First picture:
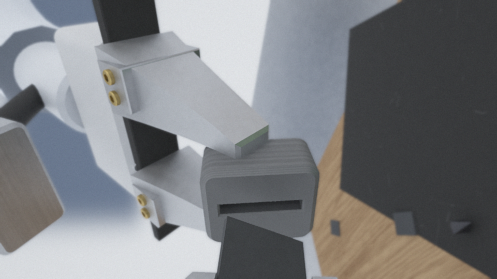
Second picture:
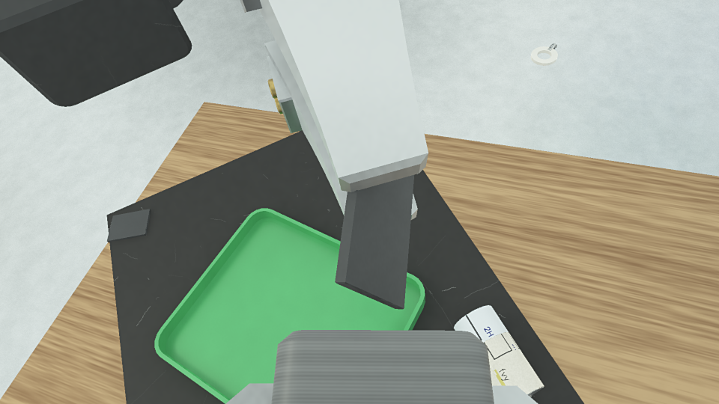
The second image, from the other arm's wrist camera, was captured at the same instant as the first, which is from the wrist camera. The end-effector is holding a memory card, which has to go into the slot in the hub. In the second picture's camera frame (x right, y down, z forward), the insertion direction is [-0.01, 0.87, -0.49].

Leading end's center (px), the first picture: [264, 230]
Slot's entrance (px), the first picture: [261, 208]
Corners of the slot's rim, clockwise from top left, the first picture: [219, 205], [303, 200], [302, 210], [220, 215]
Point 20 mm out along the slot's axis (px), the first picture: [268, 263]
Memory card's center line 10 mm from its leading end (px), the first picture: [264, 263]
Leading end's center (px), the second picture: [373, 297]
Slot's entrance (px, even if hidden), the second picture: [377, 351]
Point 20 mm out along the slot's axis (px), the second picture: [377, 247]
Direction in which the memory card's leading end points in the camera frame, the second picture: [-0.11, 0.92, -0.38]
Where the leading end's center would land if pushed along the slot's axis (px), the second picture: [372, 351]
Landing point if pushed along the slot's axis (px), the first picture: [261, 206]
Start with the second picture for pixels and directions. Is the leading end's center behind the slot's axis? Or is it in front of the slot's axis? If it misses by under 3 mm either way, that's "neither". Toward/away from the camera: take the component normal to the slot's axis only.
neither
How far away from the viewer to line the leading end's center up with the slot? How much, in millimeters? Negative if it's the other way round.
-0.1
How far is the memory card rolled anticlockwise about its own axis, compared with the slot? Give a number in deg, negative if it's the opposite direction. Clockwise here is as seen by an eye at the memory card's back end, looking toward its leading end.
-26.5
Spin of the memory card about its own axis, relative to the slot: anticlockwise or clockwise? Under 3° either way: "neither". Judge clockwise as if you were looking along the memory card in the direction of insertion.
Clockwise
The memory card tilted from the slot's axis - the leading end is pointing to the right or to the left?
Left
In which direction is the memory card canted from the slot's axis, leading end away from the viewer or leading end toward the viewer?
Away
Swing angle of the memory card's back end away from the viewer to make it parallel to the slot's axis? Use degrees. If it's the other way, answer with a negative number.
6.8
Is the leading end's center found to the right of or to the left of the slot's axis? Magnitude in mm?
0.8 mm left
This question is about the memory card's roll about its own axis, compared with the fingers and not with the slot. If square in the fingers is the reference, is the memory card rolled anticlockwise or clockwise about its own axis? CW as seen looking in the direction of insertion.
Clockwise
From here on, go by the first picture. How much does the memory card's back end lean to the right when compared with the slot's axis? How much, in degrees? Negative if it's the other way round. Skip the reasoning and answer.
-7.3
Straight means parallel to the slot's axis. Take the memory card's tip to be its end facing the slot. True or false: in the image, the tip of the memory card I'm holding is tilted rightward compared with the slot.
True
